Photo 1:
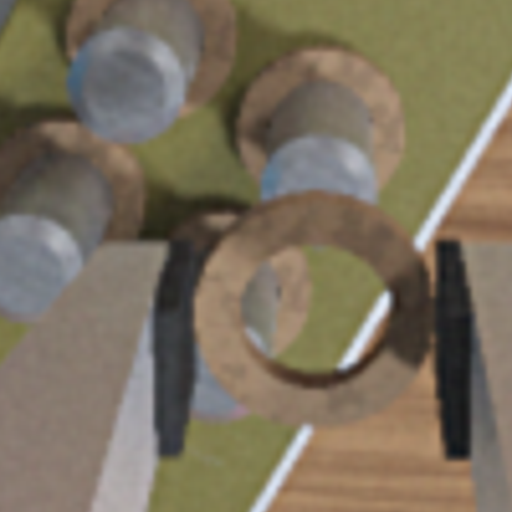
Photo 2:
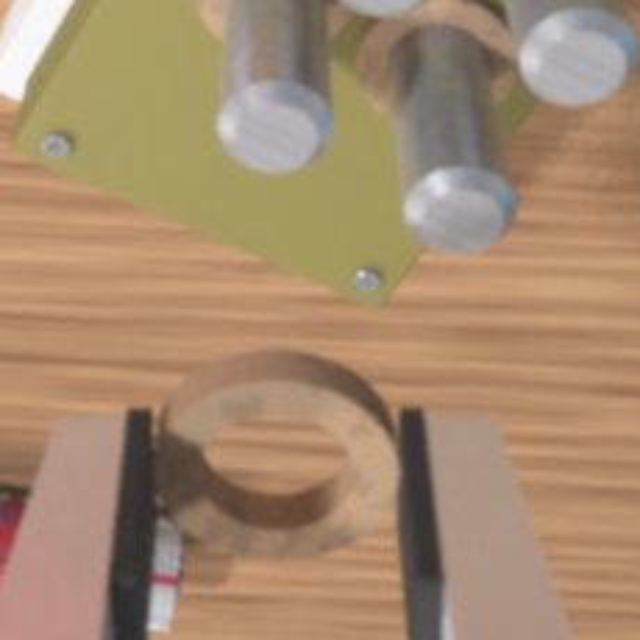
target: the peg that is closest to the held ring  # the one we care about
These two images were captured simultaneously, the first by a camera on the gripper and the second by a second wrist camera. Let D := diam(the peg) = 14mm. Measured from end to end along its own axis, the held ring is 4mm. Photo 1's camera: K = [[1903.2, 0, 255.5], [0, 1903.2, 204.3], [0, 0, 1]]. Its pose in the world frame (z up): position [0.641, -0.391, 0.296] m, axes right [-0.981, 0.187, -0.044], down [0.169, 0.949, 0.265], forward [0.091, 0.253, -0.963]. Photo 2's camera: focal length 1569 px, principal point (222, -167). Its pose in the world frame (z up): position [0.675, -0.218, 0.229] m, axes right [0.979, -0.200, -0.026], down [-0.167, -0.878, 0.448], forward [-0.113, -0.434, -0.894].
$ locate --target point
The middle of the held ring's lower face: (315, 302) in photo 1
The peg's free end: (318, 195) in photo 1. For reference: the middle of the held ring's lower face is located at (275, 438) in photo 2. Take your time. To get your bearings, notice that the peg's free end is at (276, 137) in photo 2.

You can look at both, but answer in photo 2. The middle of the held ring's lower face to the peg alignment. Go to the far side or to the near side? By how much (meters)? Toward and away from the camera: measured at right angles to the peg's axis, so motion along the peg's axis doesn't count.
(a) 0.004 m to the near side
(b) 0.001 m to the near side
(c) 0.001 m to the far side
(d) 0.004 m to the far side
b

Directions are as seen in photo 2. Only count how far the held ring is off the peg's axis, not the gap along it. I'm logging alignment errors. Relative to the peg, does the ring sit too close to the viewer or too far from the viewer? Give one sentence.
It sits too far from the viewer.

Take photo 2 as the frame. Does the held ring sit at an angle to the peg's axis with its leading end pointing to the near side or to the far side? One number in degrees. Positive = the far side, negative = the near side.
2

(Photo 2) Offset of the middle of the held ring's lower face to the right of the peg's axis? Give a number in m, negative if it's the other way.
0.000

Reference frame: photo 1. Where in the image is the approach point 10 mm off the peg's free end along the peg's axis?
(317, 218)

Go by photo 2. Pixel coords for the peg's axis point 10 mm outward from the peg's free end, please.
(276, 192)

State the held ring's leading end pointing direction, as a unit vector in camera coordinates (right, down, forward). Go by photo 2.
[0.03, -0.42, 0.91]

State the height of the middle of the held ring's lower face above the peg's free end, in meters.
0.044

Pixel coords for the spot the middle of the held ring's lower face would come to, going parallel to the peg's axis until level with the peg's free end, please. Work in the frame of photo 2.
(274, 147)

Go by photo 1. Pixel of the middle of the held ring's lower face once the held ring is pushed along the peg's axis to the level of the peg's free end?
(320, 185)
